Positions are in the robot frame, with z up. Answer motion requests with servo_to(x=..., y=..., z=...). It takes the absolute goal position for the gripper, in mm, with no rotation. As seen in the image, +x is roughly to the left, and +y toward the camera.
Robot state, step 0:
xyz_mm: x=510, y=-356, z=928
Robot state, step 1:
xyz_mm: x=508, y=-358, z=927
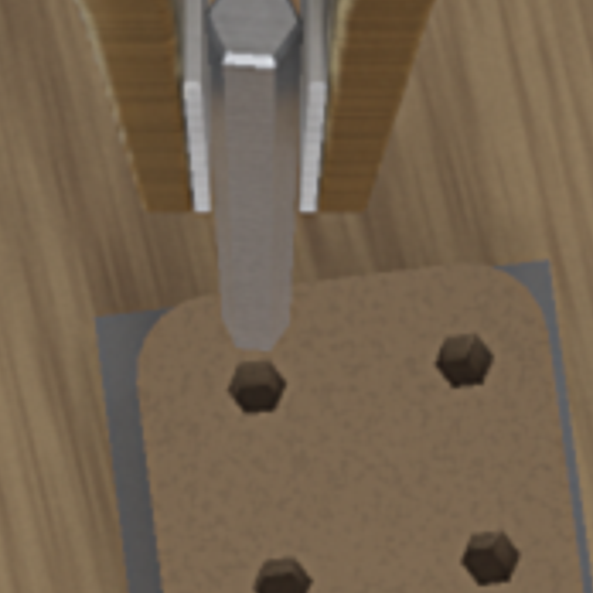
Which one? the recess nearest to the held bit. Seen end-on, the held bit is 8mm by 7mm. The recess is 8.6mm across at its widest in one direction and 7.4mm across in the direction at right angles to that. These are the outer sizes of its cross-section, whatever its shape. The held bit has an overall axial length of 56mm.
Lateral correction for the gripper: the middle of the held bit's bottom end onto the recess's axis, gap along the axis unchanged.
servo_to(x=508, y=-360, z=927)
